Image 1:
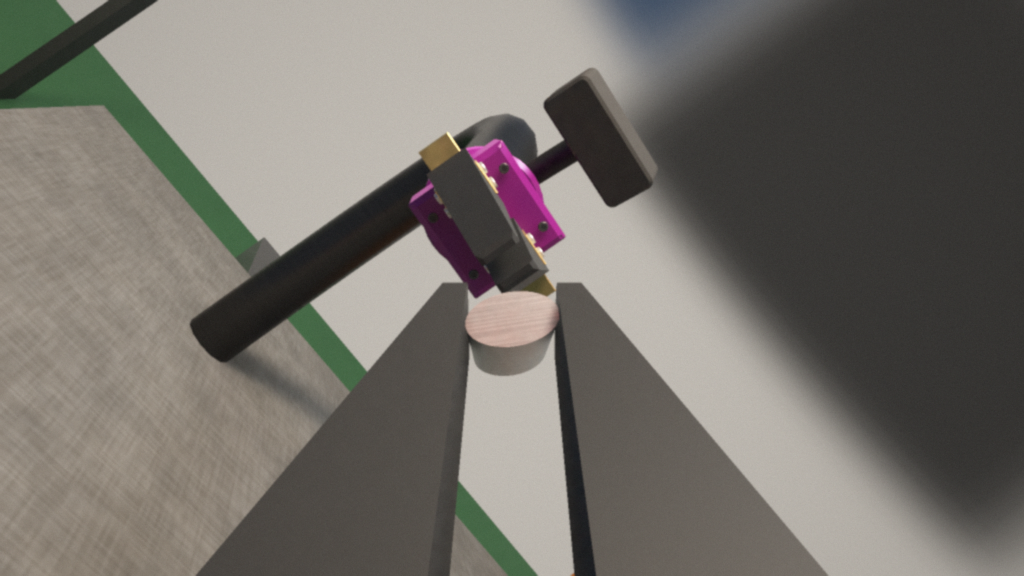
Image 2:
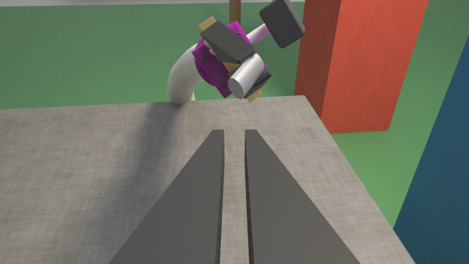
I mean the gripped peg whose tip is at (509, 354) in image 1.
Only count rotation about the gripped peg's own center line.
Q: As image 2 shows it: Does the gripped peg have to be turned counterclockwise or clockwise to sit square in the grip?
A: Counterclockwise
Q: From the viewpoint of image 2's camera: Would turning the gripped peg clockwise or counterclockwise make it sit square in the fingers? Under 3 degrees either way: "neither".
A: Counterclockwise
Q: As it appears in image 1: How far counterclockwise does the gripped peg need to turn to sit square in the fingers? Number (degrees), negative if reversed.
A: -9
